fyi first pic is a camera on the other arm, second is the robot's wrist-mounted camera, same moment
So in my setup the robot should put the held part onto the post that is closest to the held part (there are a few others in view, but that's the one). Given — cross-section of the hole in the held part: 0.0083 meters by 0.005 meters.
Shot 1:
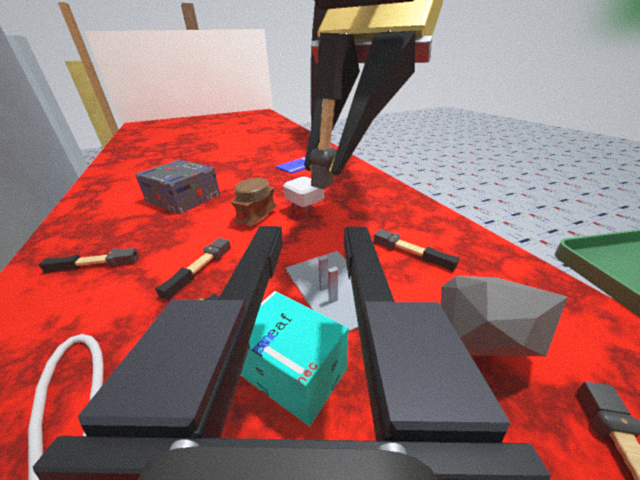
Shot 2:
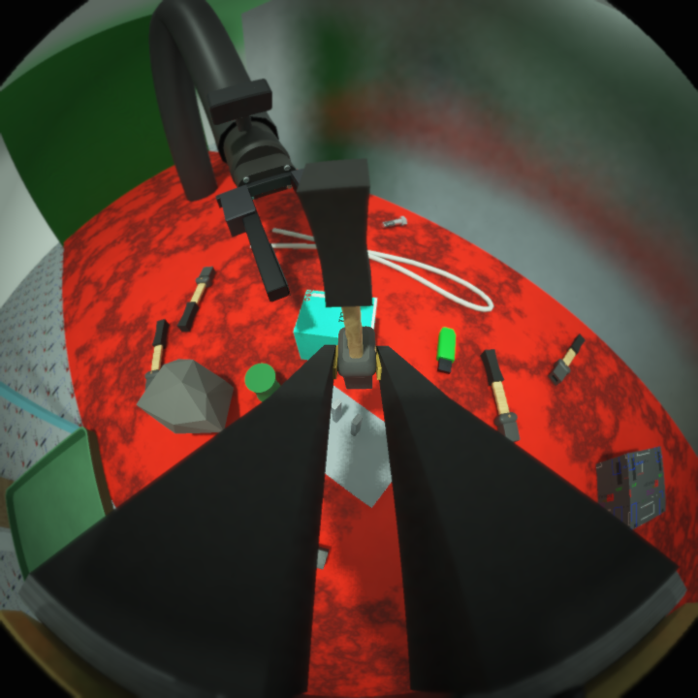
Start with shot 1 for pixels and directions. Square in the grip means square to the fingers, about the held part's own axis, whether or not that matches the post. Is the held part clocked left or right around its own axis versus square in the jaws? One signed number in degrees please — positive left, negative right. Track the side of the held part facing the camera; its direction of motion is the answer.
0
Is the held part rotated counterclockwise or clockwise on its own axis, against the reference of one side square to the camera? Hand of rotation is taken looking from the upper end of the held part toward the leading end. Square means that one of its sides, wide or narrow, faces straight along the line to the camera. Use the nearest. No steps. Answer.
clockwise
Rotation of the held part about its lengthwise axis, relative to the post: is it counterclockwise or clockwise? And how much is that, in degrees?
counterclockwise, 37°
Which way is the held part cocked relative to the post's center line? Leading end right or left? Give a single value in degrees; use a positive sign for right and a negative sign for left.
-6
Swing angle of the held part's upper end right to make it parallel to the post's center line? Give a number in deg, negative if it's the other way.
-6
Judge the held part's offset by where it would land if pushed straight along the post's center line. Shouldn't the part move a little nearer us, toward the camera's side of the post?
No
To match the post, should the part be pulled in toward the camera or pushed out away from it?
Pushed out
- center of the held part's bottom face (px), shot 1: (321, 184)
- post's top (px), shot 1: (323, 257)
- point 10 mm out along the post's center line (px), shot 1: (322, 248)
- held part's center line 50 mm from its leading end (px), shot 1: (328, 109)
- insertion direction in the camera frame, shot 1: [0.03, 0.84, 0.55]
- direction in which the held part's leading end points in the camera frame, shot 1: [-0.07, 0.84, 0.54]
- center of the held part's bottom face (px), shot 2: (359, 373)
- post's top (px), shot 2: (357, 419)
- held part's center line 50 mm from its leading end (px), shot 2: (351, 303)
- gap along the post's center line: 0.0667 m
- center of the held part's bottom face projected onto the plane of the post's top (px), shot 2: (354, 417)
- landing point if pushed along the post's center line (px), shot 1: (324, 259)
